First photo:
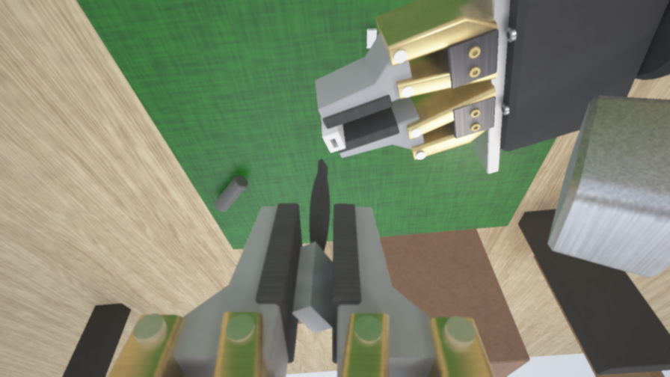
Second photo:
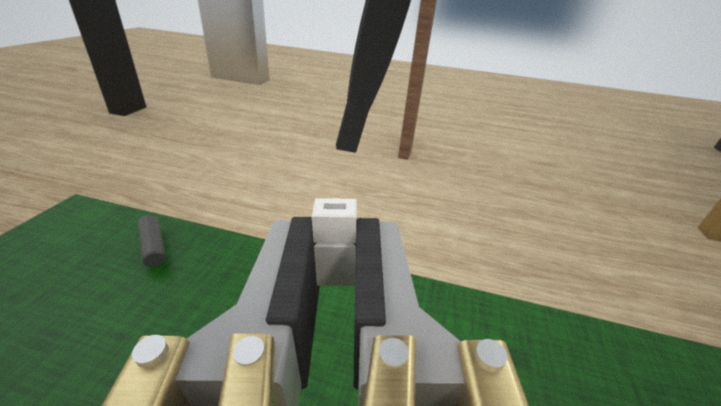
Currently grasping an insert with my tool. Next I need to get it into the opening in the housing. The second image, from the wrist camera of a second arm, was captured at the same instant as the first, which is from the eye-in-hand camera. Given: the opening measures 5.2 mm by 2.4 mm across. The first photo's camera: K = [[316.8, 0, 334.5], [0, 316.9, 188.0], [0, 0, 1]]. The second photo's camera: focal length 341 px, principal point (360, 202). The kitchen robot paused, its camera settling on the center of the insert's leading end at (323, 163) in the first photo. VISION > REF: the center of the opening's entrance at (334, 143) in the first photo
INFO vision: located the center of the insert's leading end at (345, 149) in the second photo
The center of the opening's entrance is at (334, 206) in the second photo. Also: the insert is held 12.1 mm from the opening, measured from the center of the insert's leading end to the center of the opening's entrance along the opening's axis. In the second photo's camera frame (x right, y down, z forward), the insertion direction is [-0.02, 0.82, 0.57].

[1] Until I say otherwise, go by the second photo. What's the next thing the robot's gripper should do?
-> Swing the insert's tail end 15° left, pivoting on its leading end. Twist it 9° clockwise, as seen from its tail end. Shift the insert 2.6 mm left and 4.5 mm closer to the camera. Then push it straight in.
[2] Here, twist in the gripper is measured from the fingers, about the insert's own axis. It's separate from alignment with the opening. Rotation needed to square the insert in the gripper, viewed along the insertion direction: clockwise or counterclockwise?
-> Clockwise
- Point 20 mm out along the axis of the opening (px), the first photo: (337, 178)
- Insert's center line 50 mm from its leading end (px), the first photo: (316, 261)
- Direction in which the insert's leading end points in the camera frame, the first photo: [0.01, -0.59, 0.80]
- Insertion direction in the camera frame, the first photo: [-0.07, -0.77, 0.63]
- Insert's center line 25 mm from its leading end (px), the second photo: (380, 27)
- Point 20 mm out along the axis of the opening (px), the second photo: (332, 122)
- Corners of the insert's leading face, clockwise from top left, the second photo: (335, 145), (355, 149), (356, 153), (335, 149)
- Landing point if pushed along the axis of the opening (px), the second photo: (345, 195)
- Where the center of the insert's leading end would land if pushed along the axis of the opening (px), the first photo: (322, 142)
